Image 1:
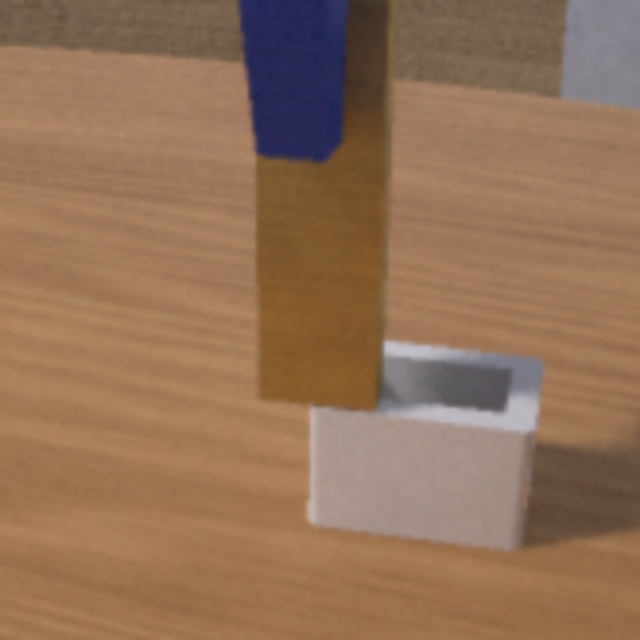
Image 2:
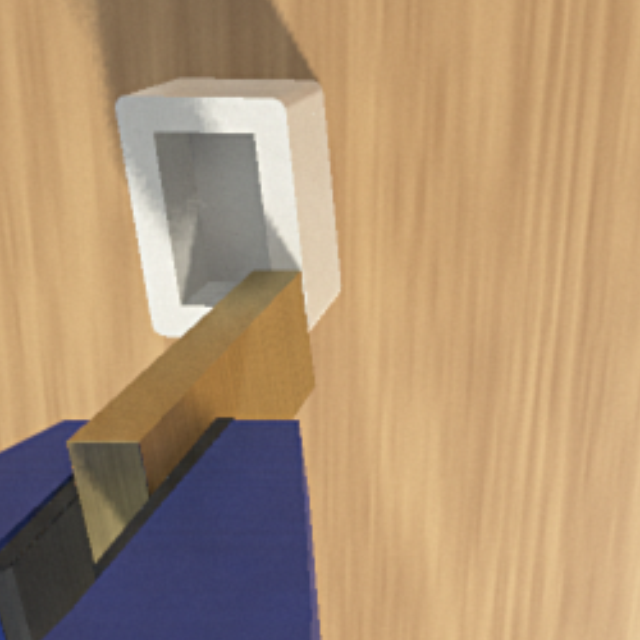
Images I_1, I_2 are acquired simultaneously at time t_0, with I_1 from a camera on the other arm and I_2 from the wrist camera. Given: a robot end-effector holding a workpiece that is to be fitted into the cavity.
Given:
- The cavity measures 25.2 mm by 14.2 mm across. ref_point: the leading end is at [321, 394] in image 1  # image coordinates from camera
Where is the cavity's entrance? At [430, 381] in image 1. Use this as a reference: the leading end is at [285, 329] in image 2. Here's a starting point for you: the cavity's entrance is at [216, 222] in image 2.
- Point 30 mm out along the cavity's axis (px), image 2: [137, 278]
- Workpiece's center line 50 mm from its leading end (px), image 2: [166, 469]
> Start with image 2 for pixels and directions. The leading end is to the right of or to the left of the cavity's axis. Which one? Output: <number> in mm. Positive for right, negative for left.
8
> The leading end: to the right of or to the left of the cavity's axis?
Right
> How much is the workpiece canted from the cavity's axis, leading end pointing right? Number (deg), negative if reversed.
0
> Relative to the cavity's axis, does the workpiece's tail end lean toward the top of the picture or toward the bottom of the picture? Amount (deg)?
0°
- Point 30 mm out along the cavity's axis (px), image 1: [440, 205]
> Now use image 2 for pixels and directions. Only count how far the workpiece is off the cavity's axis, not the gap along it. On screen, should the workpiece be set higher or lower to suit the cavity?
higher
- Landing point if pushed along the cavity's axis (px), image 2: [285, 329]
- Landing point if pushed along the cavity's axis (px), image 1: [321, 395]
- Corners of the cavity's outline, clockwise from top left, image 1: [360, 352], [513, 369], [505, 413], [343, 394]
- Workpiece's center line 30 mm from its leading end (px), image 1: [323, 215]
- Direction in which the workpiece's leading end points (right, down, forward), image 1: [-0.03, 0.85, 0.52]
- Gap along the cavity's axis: 0 mm
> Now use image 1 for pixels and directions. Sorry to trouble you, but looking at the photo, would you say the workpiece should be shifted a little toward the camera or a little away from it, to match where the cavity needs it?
away
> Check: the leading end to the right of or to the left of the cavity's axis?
Left
